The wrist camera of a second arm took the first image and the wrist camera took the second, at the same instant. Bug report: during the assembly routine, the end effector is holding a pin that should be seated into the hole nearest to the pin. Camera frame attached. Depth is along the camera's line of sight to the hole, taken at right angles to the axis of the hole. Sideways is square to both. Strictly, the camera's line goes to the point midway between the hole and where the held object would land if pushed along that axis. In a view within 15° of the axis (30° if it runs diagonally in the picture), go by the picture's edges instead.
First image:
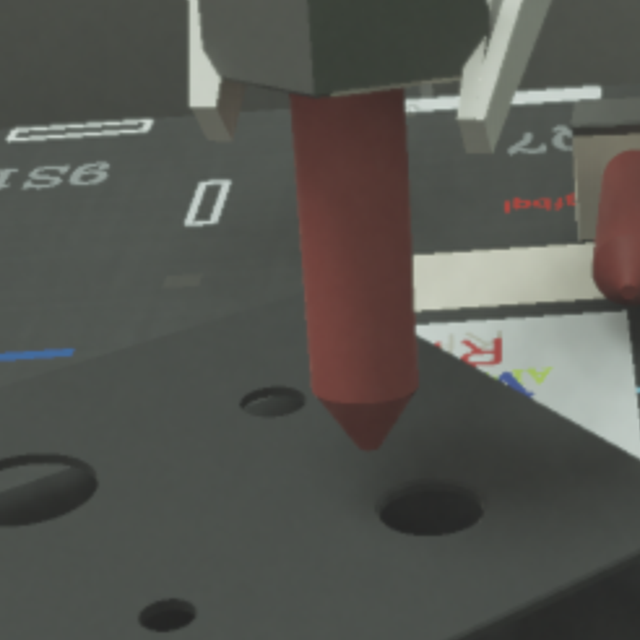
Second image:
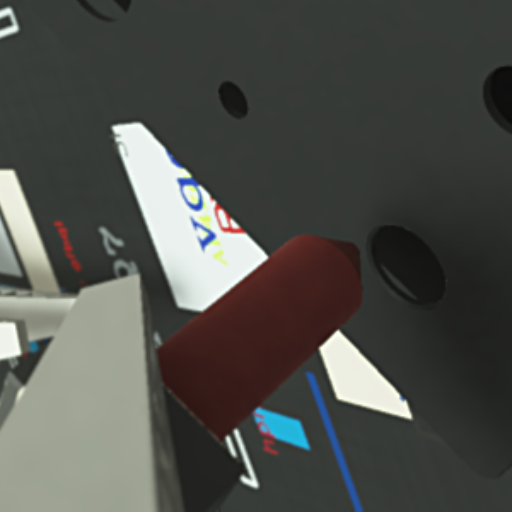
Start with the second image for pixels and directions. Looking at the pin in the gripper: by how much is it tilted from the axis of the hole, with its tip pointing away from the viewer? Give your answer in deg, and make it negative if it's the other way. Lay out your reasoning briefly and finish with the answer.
If it were straight, the pin would be seen about 54° from end-on
It's seen about 46° from end-on
Its back end leans 54 - 46 = 8° toward the viewer, so its tip points away from the viewer
So: 8
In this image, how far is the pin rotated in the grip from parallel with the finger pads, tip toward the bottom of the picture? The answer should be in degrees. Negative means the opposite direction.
2
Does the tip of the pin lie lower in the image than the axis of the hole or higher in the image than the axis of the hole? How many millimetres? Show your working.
Tip at [351, 250], hole at [405, 267]
Gap along the axis ≈ 8.6 mm
Pushed straight in, it lands at [389, 222]
Its miss has a component of 45.2 px toward the top of the picture
Scale that way ≈ 6.91 px/mm
Offset = 45.2 / 6.91 = 6.5 mm
So: Higher, 6.5 mm
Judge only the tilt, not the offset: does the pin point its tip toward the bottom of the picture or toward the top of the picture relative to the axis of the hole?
Up
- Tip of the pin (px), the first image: [369, 447]
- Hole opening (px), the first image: [431, 506]
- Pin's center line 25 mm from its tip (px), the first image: [357, 252]
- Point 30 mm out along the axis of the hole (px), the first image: [420, 291]
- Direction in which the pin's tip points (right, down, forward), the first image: [0.01, 0.91, 0.42]
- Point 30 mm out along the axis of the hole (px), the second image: [266, 376]
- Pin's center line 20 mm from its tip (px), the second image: [270, 322]
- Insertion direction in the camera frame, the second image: [0.75, -0.41, 0.52]
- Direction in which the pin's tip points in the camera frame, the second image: [0.66, -0.38, 0.64]
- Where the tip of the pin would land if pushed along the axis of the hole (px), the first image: [373, 505]
